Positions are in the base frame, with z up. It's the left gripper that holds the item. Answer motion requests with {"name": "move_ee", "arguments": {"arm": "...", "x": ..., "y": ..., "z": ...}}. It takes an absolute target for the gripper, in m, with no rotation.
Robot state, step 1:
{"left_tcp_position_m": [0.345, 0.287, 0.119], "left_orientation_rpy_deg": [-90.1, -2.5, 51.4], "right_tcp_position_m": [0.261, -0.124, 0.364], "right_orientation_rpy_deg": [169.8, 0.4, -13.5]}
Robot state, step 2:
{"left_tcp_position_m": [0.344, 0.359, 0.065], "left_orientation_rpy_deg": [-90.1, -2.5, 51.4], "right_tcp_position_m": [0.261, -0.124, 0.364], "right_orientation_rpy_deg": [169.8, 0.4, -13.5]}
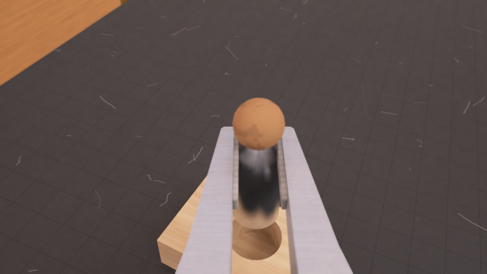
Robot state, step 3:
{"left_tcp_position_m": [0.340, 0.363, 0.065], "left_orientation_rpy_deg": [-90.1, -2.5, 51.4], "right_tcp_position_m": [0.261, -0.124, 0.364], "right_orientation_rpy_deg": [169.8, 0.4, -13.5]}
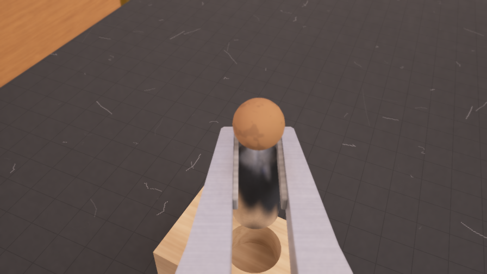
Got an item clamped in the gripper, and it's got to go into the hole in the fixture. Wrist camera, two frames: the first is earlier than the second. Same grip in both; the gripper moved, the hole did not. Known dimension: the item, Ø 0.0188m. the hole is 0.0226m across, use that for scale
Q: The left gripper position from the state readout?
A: [0.340, 0.363, 0.065]
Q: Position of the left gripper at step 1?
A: [0.345, 0.287, 0.119]
